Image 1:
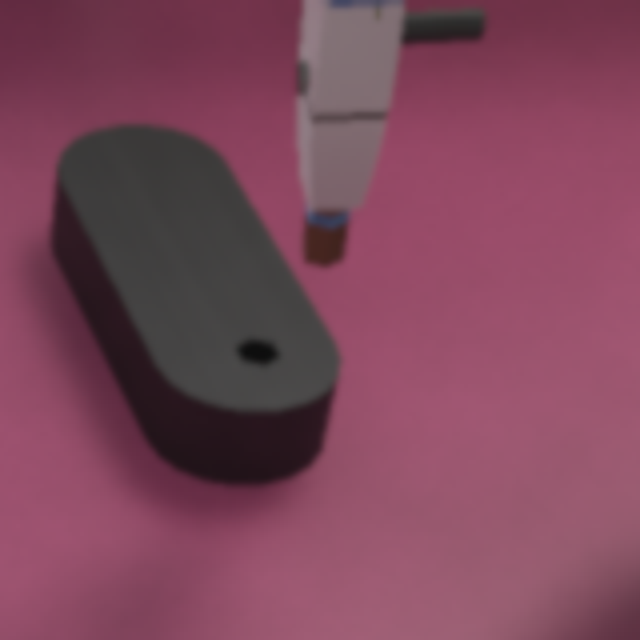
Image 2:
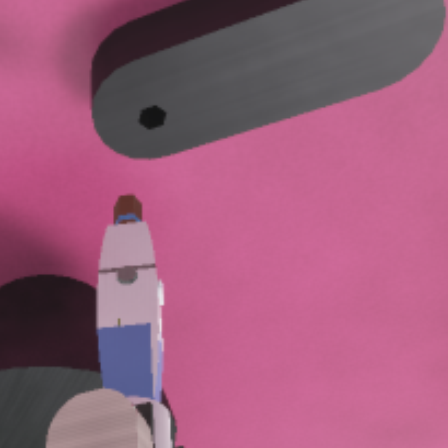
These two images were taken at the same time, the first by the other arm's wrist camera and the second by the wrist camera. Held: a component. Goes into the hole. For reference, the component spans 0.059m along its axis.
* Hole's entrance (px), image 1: (257, 352)
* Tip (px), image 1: (322, 255)
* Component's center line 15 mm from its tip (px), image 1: (344, 75)
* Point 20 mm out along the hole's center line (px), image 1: (299, 128)
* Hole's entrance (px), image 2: (152, 117)
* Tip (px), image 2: (127, 204)
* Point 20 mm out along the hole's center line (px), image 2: (160, 236)
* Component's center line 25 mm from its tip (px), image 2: (131, 361)
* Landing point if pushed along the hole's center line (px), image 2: (124, 138)
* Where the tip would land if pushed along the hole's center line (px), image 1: (297, 381)
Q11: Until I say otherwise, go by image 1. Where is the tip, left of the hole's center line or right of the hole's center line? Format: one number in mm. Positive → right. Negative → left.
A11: +3.5
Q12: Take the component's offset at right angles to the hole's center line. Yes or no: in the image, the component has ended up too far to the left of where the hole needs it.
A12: No
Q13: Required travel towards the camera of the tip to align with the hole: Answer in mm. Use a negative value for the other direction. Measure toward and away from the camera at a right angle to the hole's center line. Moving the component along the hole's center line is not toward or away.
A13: -3.1
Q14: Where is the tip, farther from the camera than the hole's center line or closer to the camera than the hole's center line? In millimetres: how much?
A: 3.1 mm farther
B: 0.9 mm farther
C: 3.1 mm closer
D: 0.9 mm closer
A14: C
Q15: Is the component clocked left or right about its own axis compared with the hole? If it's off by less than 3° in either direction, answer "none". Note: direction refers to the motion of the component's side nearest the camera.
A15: Left
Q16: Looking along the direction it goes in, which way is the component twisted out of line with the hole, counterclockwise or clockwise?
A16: It's twisted 12° clockwise out of line.
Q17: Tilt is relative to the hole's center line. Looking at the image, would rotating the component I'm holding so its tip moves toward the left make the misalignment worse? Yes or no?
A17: No
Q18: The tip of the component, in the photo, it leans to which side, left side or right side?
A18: right
